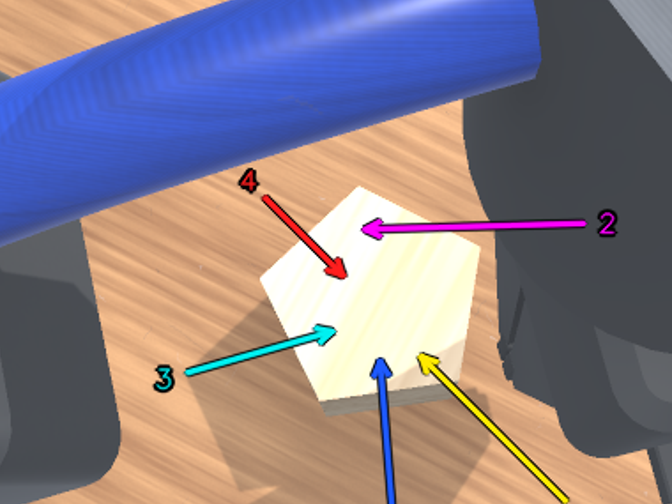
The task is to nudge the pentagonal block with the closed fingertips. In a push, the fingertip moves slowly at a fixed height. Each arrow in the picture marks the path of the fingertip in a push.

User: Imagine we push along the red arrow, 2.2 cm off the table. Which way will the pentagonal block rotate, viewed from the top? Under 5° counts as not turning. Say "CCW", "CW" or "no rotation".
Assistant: no rotation
